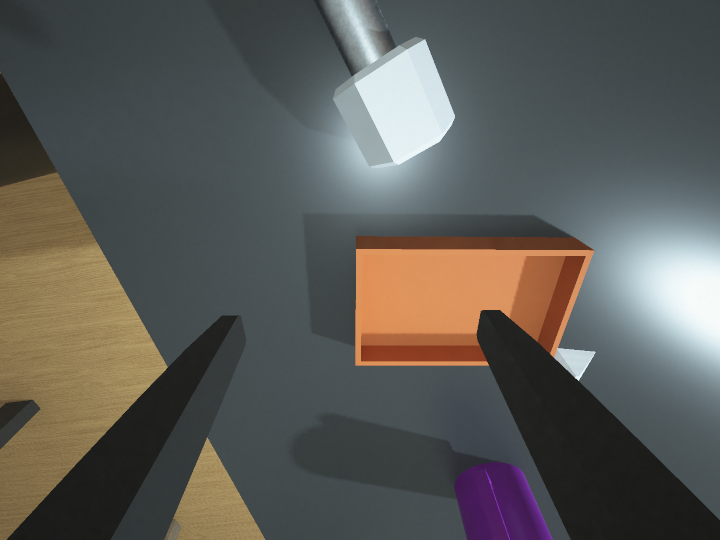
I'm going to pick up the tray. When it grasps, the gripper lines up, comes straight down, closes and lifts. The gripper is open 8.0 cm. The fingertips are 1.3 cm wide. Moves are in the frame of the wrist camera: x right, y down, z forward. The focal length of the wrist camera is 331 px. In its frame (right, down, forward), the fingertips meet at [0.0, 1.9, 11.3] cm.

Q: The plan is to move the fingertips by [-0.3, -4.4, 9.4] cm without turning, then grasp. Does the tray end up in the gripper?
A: No

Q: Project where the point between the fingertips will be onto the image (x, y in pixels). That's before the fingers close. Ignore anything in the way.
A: [356, 228]

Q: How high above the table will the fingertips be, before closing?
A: 1.1 cm

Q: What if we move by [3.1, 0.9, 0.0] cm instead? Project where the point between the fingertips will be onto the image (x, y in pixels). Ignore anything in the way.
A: [450, 351]

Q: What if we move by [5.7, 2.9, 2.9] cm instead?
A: [495, 382]

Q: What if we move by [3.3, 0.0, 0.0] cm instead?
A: [459, 325]

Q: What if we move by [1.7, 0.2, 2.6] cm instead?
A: [400, 319]

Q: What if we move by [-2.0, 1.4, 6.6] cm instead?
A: [324, 331]

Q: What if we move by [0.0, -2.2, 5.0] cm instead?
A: [361, 262]

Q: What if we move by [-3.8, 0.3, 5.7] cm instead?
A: [285, 313]

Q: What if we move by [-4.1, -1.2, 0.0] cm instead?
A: [240, 289]
